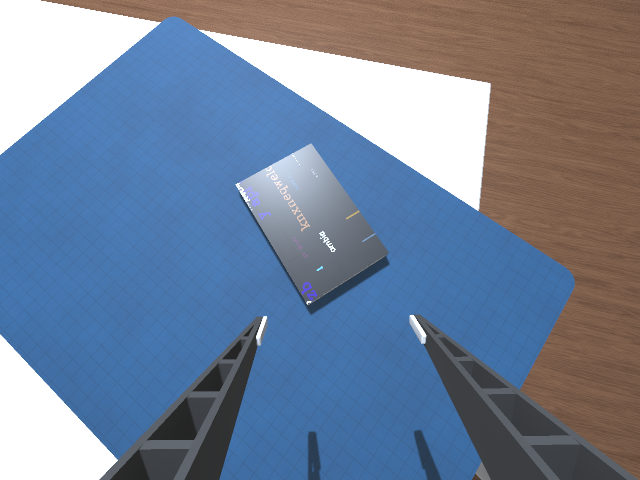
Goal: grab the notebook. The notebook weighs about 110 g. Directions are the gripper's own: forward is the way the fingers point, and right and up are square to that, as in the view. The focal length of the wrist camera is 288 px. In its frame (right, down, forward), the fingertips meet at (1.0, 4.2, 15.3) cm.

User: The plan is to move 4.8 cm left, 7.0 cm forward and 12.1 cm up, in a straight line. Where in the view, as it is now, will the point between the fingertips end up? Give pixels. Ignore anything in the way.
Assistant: (259, 100)

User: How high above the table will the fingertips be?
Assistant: 10.8 cm

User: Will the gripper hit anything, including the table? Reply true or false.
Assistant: false

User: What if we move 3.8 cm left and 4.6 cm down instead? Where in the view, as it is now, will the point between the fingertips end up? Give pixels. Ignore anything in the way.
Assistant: (270, 393)

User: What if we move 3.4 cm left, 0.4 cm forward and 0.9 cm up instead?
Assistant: (274, 301)
